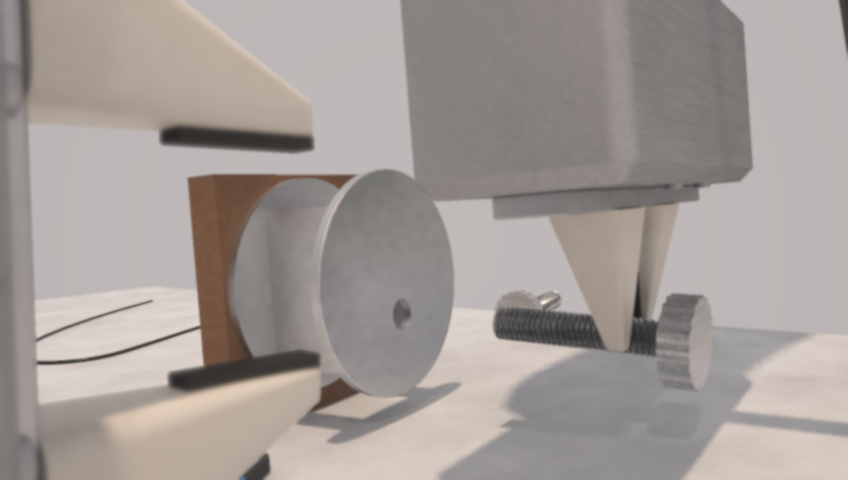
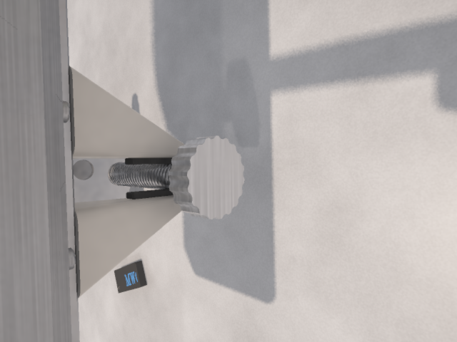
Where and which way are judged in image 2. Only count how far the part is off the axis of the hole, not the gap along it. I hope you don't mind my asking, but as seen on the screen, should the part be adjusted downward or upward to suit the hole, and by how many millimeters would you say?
Upward, 2.3 mm
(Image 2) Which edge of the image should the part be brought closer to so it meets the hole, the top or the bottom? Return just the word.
top
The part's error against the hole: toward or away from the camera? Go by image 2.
Away
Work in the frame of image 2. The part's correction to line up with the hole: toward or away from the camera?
Toward
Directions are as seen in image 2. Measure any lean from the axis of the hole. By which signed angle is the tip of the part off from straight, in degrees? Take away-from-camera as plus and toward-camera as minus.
-4°
